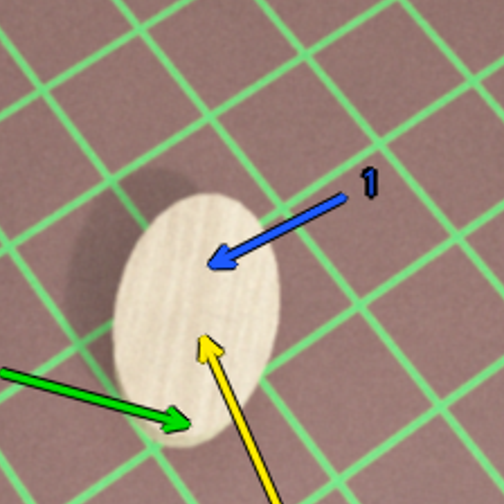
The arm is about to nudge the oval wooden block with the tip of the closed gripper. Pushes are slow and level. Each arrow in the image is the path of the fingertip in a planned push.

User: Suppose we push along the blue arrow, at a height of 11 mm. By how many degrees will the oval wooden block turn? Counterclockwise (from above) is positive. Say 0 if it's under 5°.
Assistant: 12

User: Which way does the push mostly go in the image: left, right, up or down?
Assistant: left
